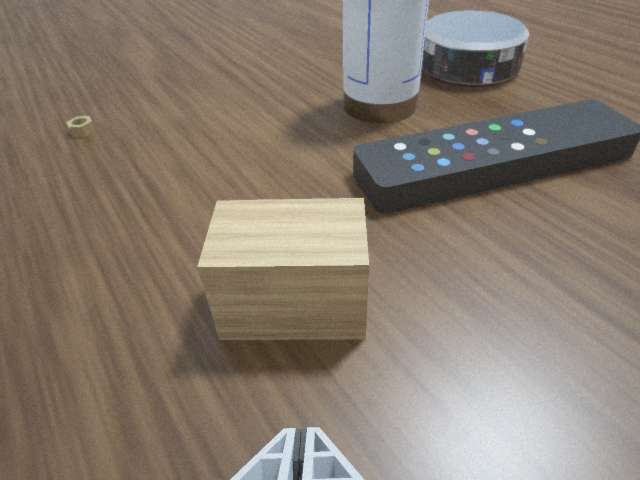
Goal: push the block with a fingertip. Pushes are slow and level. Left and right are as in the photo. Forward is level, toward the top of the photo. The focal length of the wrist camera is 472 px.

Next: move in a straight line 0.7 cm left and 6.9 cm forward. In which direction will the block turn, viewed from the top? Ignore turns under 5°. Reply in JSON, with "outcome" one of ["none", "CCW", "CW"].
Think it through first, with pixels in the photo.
The push goes from [301, 438] to [291, 282].
In the photo, it goes mostly up.
The center of mass is at [291, 269]. Projected to the push's height, it's at [291, 276].
The push's line passes through the center of mass.
Pushing up, through the center of mass, slides it with almost no turn.
Answer: {"outcome": "none"}

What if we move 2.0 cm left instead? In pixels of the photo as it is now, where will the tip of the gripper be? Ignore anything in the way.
[239, 439]

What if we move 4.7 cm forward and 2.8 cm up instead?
[300, 274]
